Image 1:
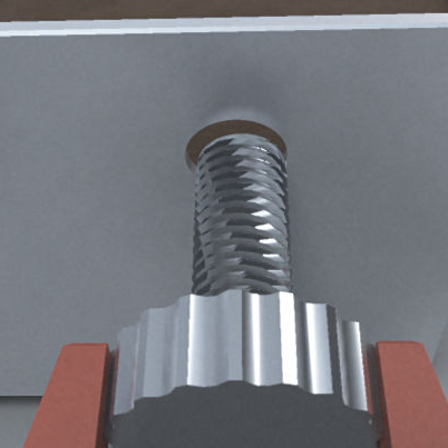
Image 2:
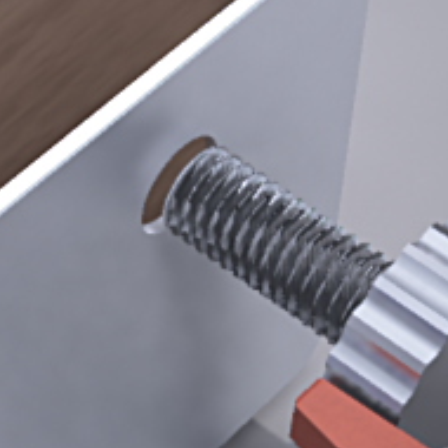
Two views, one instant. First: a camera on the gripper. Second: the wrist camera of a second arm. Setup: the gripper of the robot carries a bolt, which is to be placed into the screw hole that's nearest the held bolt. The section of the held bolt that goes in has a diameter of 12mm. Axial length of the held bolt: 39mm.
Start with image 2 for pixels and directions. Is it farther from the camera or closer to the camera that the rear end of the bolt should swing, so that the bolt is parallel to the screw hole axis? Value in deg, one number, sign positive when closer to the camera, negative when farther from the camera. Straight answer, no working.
0

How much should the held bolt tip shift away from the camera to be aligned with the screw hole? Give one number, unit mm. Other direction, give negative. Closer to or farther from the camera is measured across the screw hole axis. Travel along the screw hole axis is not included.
0

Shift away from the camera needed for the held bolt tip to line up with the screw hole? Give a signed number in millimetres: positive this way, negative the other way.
0

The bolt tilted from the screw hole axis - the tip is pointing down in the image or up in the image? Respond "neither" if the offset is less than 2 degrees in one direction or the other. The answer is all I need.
neither

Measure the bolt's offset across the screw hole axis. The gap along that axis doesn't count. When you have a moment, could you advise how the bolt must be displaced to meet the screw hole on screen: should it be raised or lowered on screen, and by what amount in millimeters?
Lowered, 1 mm

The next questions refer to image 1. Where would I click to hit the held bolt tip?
(241, 162)

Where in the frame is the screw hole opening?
(236, 156)

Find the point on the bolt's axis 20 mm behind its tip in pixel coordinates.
(242, 289)

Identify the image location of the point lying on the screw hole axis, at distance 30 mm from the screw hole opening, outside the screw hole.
(237, 354)

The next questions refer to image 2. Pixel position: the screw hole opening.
(179, 185)

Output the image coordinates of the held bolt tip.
(193, 186)

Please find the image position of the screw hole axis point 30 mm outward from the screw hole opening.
(384, 323)

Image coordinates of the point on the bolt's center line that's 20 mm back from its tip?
(326, 278)

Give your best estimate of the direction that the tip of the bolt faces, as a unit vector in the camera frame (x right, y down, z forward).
[-0.71, -0.52, 0.48]

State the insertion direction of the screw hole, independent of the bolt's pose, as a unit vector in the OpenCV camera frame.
[-0.71, -0.51, 0.47]

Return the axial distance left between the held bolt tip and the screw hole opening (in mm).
1

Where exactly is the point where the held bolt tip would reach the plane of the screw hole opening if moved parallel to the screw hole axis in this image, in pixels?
(183, 180)

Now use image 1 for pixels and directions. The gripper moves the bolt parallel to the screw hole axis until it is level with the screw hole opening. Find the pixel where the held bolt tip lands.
(241, 154)

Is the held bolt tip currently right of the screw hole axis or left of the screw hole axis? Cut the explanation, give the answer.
right

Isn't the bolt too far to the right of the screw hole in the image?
Yes
